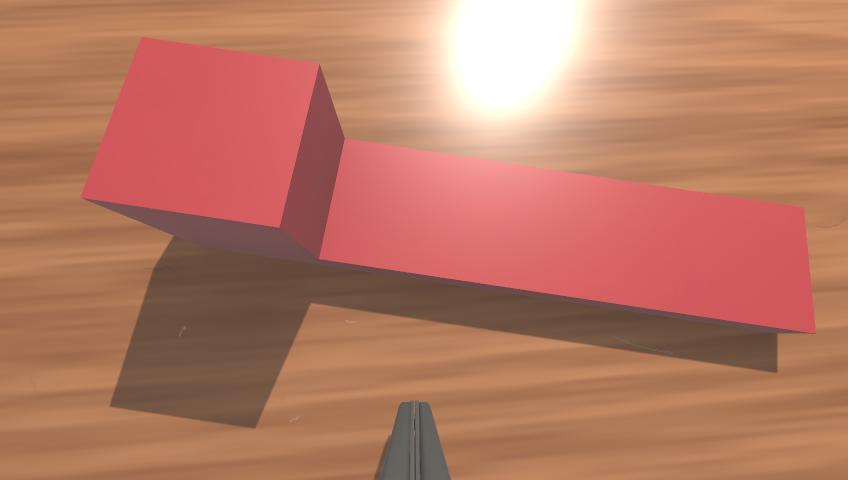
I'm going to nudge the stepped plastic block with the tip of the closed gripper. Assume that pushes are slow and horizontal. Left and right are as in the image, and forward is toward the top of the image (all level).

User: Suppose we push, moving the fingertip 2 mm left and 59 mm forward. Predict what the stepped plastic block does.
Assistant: It slides along with almost no turn.
